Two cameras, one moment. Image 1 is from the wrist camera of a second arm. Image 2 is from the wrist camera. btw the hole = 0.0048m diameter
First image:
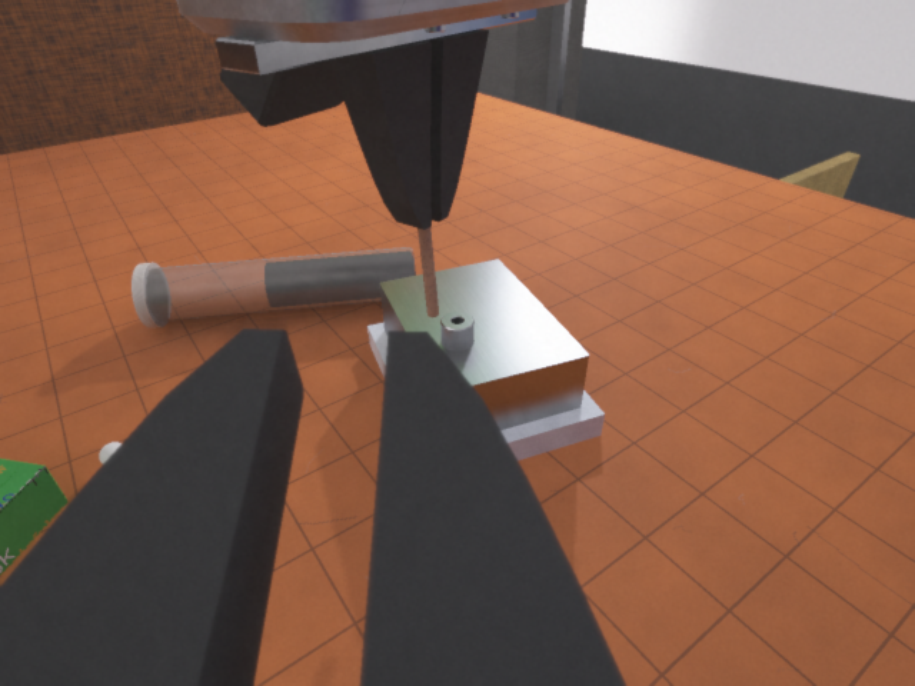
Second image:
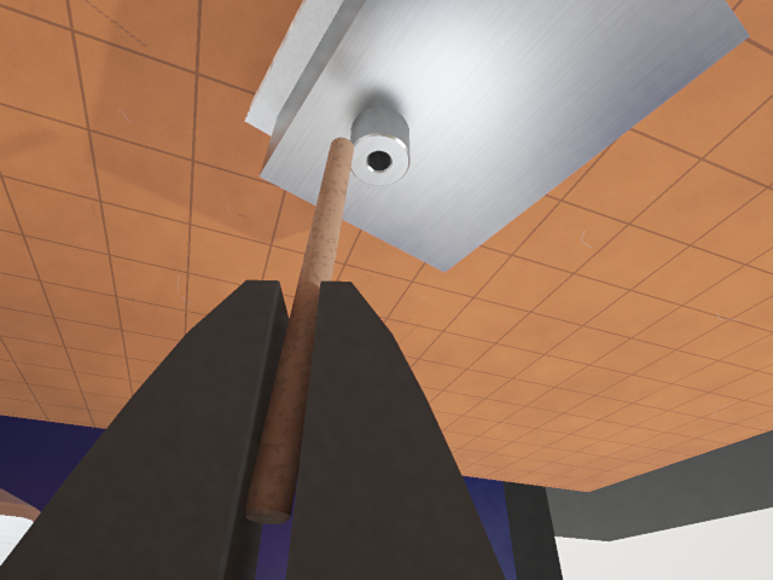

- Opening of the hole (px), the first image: [457, 320]
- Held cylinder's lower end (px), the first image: [433, 314]
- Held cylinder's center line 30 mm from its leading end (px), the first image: [425, 241]
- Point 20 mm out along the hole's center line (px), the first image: [456, 273]
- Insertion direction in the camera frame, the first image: [0.02, 0.81, 0.59]
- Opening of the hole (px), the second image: [379, 162]
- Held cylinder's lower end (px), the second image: [342, 147]
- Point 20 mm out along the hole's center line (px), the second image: [376, 231]
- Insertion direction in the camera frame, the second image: [0.01, -0.79, 0.62]
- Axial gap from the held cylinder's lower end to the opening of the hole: 4.0 mm
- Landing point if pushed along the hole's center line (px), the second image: [343, 134]
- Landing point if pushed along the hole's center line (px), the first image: [433, 323]
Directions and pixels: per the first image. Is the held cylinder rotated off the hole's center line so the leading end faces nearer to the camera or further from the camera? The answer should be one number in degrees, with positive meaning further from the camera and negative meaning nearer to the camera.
0.5
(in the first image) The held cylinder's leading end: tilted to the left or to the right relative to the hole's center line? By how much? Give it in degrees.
Right, 2.8°
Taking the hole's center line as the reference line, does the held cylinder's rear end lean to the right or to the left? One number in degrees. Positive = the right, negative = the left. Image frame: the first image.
-2.8
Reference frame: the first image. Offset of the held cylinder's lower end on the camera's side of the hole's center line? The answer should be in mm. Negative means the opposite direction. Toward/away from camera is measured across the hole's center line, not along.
1.9
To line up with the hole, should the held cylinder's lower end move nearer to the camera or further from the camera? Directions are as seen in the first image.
Further
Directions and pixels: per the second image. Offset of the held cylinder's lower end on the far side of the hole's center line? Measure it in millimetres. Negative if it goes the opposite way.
-5.4
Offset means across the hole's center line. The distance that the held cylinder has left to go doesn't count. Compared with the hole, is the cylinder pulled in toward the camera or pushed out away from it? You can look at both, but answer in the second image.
Pulled in
